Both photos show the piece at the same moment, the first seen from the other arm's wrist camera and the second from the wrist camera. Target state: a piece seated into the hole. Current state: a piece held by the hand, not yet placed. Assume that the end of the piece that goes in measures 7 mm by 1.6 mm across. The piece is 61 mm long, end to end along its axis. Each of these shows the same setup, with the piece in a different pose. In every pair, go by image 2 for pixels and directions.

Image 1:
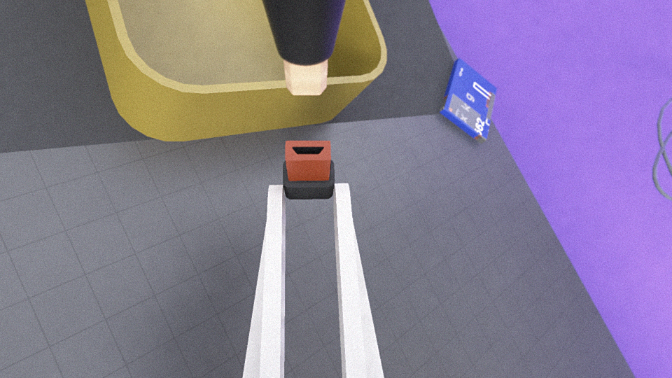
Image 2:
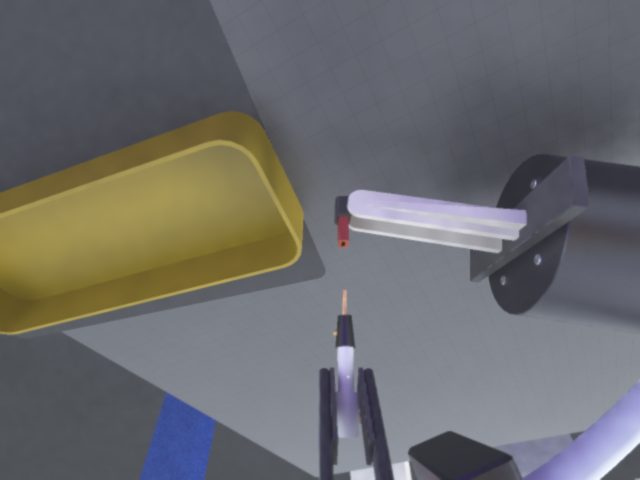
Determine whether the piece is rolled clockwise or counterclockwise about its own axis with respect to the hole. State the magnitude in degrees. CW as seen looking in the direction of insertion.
0.0 degrees
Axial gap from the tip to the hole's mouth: 24.1 mm

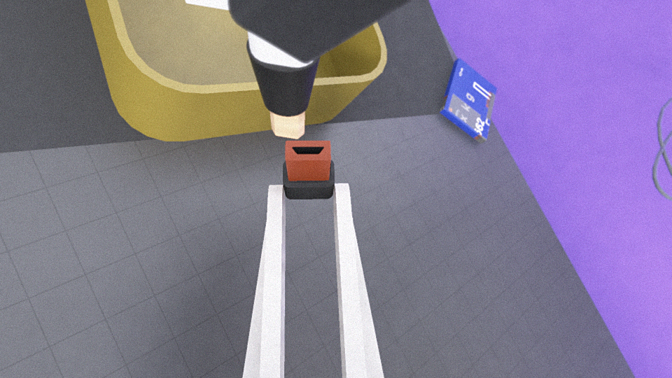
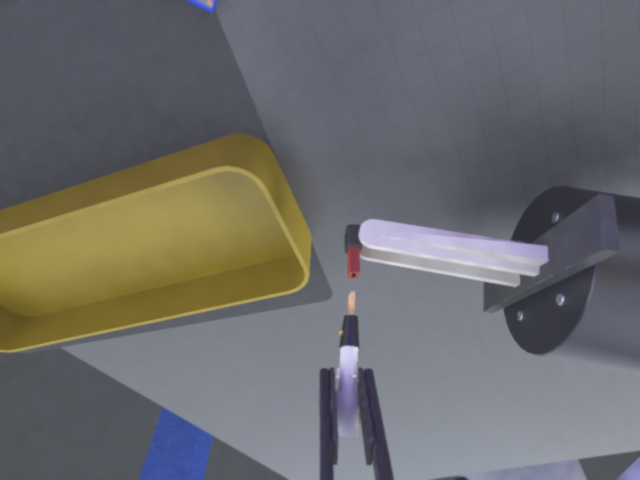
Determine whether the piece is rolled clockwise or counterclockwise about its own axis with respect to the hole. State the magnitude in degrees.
10.1 degrees clockwise
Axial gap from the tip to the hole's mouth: 7.3 mm
